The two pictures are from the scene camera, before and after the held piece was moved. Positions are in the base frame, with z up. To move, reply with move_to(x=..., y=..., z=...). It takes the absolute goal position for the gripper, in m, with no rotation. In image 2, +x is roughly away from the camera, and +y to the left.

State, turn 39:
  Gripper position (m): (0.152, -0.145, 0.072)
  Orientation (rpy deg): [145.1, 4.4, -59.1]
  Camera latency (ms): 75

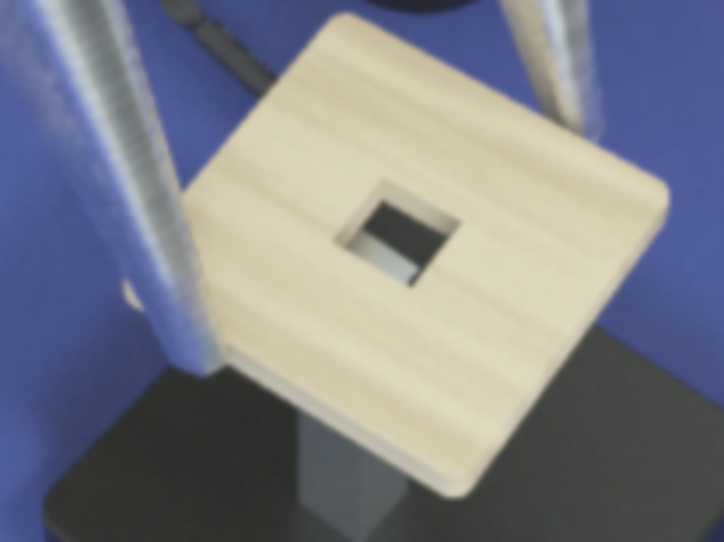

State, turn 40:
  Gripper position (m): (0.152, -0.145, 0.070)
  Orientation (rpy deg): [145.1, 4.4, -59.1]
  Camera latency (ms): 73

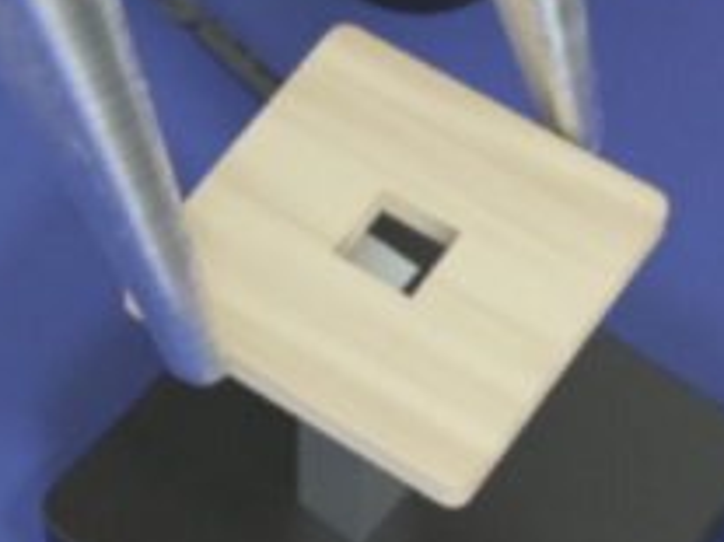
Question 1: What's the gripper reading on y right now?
-0.145 m
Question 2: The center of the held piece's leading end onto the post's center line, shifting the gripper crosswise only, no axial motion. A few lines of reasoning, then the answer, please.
Now at (0.152, -0.145, 0.070)
Move by (-0.001, 0.004, 0.000)
x: 0.152 - 0.001 = 0.151
y: -0.145 + 0.004 = -0.141
z: 0.070 + 0.000 = 0.070
Answer: move_to(x=0.151, y=-0.141, z=0.070)
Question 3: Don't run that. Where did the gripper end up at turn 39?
(0.152, -0.145, 0.072)
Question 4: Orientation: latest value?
[145.1, 4.4, -59.1]
